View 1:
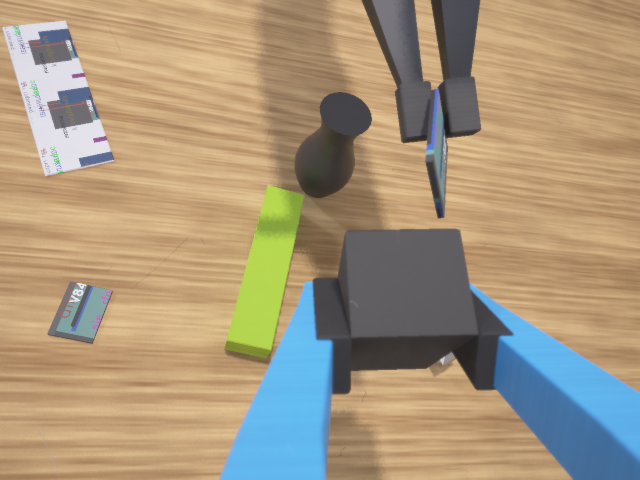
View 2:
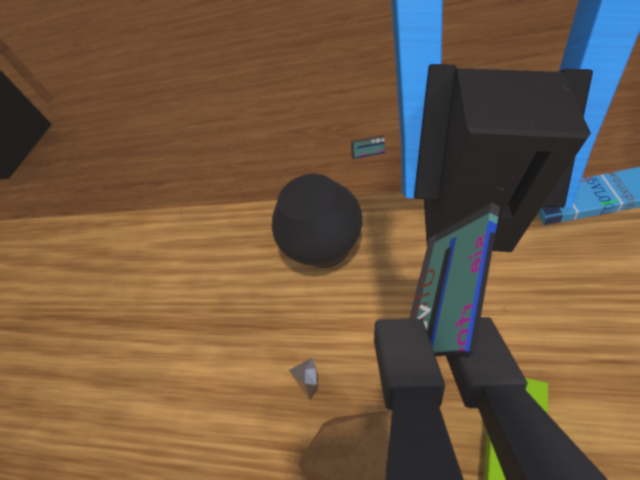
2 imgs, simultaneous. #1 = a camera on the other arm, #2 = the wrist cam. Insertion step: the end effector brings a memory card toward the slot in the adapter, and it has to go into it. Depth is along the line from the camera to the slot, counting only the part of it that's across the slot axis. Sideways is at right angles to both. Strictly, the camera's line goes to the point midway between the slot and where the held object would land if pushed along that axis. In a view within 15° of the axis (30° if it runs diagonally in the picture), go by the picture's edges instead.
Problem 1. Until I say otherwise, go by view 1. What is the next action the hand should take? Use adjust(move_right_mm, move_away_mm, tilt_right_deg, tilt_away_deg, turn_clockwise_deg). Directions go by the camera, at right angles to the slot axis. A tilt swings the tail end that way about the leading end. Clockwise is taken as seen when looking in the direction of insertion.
adjust(-20.1, -0.2, -10, -14, -22)
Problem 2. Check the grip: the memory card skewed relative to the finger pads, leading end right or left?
Left
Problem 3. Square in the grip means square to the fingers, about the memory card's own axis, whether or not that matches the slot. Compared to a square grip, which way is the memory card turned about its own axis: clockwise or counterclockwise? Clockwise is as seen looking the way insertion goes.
Clockwise
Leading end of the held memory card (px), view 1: (435, 192)
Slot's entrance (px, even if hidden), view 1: (370, 256)
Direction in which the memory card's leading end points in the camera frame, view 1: [-0.20, 0.80, -0.57]
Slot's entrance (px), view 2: (523, 187)
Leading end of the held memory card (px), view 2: (460, 223)
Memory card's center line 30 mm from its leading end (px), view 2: (434, 345)
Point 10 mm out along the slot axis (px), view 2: (531, 216)
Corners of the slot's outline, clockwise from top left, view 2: (536, 151), (551, 151), (512, 218), (500, 217)
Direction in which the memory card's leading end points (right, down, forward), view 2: [0.32, -0.86, 0.39]
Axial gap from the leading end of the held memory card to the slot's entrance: 17.7 mm
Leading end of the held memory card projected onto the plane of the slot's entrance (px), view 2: (453, 171)
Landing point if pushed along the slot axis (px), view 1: (444, 248)
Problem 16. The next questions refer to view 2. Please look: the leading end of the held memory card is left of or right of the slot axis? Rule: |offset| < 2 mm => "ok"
Left
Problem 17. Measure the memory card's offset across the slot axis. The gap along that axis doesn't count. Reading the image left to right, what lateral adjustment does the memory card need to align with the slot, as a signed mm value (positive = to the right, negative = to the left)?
+15.8 mm
